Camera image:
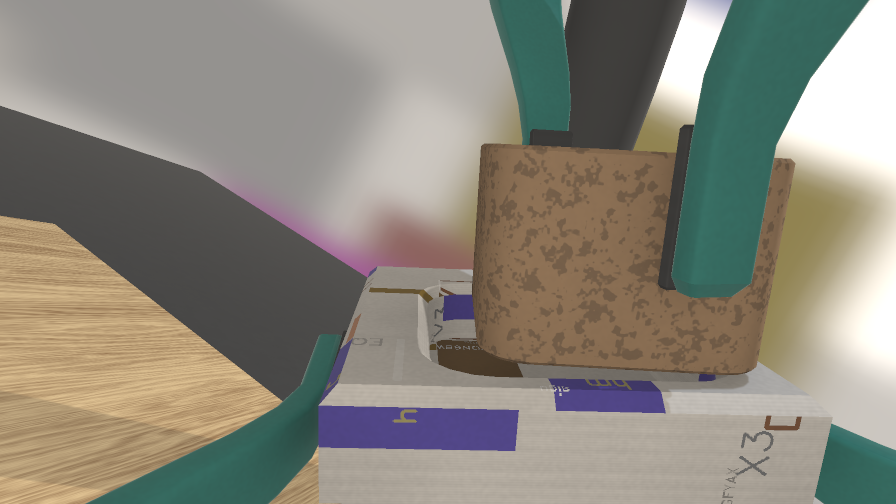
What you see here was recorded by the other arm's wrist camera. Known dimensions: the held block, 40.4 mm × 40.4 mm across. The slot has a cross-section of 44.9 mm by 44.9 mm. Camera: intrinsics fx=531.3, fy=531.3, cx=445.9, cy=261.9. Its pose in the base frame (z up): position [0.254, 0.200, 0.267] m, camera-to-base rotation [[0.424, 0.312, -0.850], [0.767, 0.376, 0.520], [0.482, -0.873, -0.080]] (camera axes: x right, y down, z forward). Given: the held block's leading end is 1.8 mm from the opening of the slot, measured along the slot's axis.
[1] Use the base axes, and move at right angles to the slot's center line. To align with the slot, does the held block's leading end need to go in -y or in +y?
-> -y
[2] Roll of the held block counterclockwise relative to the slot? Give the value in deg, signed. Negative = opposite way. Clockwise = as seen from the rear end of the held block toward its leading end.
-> -4
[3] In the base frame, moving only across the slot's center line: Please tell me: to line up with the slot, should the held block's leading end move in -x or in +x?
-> -x
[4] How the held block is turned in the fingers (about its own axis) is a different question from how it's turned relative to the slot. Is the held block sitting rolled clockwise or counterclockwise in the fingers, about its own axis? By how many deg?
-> clockwise, 15°
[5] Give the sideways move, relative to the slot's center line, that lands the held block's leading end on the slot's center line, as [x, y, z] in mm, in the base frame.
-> [-7.0, -2.2, -1.8]
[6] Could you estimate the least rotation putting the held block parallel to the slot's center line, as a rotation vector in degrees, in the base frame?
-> [0, 0, 0]
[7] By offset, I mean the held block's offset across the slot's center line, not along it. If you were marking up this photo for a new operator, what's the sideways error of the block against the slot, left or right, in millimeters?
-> Right, 6.6 mm
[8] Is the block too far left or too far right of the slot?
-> right
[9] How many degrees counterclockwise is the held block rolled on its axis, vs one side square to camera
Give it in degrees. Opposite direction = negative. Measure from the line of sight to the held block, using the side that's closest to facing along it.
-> 16
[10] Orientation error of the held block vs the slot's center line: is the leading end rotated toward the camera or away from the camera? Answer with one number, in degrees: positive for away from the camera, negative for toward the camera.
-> 0
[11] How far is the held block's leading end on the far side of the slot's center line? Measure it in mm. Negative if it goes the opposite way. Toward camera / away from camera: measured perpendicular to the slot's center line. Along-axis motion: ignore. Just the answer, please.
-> -3.6
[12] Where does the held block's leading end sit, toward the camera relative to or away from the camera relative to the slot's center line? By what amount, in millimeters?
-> toward, 3.6 mm
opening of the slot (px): (552, 320)
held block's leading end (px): (590, 322)
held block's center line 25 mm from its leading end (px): (607, 175)
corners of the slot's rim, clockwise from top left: (427, 284), (625, 291), (743, 377), (431, 369)
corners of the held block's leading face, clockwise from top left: (473, 286), (661, 296), (770, 377), (482, 361)
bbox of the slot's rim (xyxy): [427, 284, 743, 377]
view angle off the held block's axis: 72°
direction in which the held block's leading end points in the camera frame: [-0.05, 0.97, 0.22]
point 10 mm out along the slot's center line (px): (557, 267)
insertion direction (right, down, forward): [-0.05, 0.97, 0.22]
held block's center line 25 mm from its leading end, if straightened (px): (607, 175)
